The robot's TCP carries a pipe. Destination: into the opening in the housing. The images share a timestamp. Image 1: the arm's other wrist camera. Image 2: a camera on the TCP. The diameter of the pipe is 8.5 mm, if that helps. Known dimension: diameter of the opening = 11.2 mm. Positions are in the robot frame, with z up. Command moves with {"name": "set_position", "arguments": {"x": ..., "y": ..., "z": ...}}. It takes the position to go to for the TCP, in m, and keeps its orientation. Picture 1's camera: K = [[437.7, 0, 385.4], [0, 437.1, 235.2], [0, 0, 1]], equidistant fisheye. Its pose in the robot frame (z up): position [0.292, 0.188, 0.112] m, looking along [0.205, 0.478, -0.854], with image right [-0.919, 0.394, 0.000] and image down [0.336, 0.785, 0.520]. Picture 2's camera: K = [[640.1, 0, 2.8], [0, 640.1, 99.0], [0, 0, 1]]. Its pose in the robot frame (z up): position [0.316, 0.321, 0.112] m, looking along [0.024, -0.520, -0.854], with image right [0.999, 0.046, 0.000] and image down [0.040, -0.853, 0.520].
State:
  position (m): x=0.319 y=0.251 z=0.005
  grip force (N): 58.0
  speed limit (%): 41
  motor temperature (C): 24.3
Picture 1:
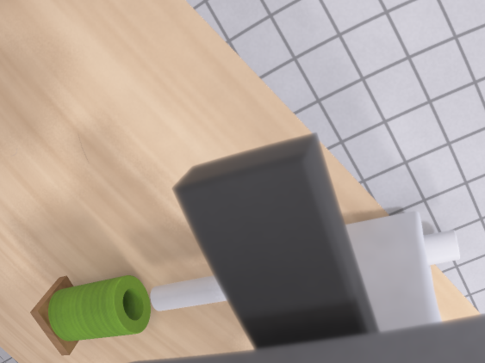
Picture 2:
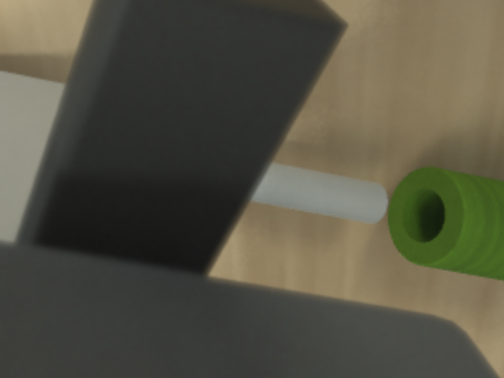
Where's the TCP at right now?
x=0.319 y=0.251 z=0.005

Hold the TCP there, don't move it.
{"name": "set_position", "arguments": {"x": 0.319, "y": 0.251, "z": 0.005}}
